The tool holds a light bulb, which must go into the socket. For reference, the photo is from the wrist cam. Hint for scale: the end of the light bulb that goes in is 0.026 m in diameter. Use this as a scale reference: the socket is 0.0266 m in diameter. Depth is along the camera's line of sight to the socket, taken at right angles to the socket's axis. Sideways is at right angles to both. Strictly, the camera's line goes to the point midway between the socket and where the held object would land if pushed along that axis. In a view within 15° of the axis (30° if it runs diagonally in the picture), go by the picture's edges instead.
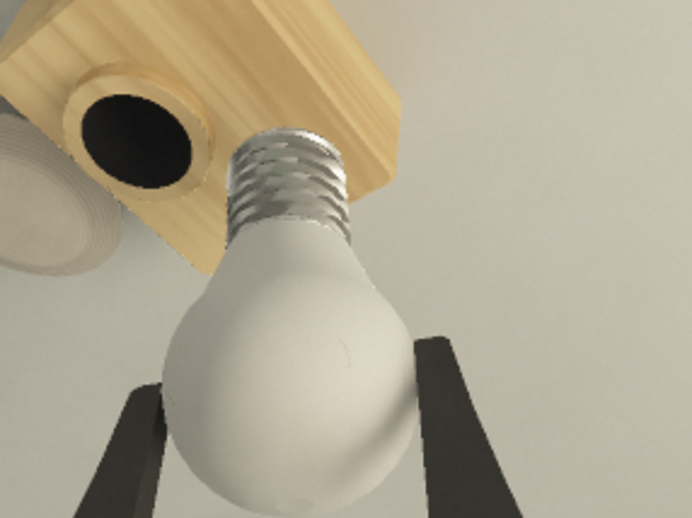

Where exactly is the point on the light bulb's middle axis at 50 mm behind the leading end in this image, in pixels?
[291, 364]

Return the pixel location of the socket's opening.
[137, 144]

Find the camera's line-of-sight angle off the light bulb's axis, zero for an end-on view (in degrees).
44°

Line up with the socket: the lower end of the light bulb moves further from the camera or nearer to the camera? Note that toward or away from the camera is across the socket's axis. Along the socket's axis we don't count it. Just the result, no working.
further

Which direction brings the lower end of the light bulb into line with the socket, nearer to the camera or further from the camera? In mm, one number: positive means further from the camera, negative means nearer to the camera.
20.9

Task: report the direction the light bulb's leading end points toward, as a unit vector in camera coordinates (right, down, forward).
[-0.05, -0.86, 0.50]

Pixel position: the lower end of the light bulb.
[286, 170]

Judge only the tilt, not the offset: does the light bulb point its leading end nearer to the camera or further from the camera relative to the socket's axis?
nearer

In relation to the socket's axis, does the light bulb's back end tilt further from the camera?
yes

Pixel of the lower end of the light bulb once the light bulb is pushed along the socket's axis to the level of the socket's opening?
[295, 123]

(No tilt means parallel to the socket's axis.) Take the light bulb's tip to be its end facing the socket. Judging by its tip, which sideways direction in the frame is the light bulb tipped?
Left

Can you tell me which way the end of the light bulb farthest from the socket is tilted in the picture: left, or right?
Right

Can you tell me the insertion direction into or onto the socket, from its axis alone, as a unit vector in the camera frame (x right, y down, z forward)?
[0.09, -0.80, 0.59]

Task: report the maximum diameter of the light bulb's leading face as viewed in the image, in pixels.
109 px

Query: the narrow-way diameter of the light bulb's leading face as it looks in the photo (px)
81 px

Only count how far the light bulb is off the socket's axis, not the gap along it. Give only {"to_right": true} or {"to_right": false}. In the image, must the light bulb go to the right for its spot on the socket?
{"to_right": false}
